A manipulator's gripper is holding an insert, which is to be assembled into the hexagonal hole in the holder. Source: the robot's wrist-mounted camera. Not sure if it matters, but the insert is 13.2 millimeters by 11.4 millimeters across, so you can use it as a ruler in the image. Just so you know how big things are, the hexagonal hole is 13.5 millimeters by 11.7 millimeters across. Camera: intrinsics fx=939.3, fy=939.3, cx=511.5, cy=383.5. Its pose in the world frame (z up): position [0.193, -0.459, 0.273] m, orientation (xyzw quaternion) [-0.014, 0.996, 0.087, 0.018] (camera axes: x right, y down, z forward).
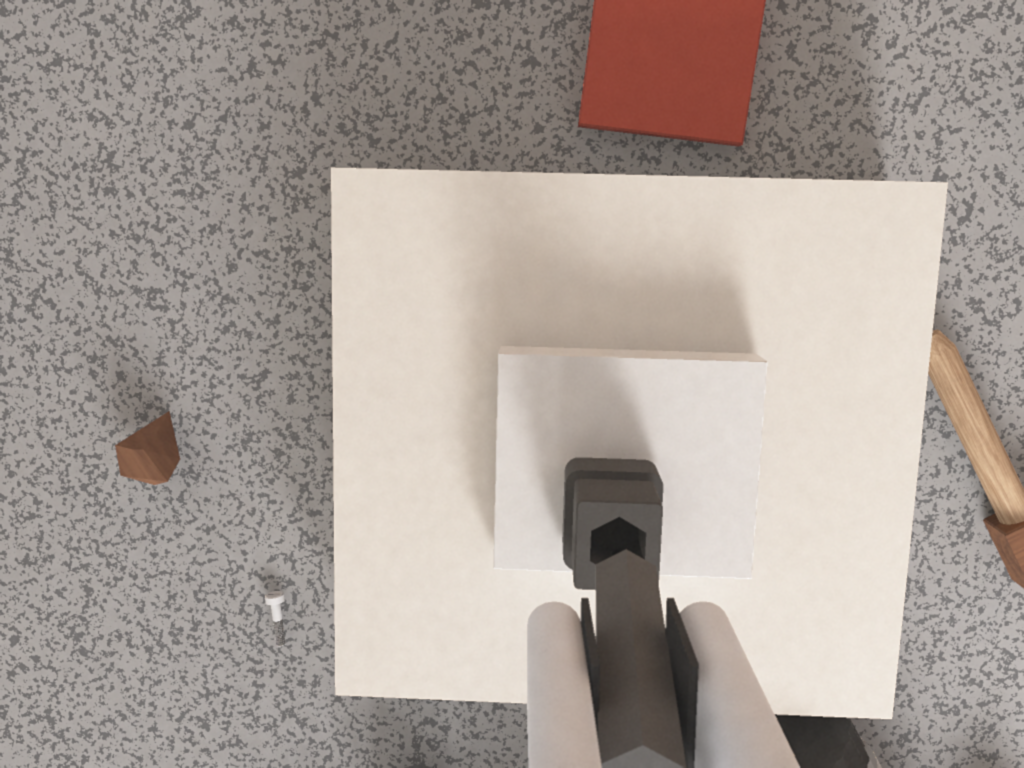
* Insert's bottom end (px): (625, 581)
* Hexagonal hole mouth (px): (617, 547)
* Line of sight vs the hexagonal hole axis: 20 deg
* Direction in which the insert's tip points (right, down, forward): [0.08, -0.26, 0.96]
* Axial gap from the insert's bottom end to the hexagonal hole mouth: 19.0 mm
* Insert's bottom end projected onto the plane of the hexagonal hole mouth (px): (618, 546)
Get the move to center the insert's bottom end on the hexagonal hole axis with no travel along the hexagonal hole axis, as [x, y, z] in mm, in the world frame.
[0.1, 0.0, 0.0]
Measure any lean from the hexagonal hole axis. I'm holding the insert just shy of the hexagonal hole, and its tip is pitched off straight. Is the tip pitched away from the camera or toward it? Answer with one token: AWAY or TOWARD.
TOWARD
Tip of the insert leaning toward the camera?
Yes
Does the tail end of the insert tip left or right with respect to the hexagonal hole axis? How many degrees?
3 deg left
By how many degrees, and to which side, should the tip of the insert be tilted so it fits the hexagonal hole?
3° to the left
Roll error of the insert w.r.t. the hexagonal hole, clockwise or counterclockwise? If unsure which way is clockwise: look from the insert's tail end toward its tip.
Counterclockwise
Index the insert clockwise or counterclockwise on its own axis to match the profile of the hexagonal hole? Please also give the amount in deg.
2 deg clockwise
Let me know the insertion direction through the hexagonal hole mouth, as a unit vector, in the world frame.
[0.00, 0.00, -1.00]
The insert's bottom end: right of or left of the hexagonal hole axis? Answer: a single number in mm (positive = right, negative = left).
0.1
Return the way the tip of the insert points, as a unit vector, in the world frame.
[-0.04, -0.09, -0.99]
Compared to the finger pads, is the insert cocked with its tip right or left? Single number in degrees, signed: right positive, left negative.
4
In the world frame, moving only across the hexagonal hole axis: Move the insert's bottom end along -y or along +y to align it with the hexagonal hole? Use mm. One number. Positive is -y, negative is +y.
0.0
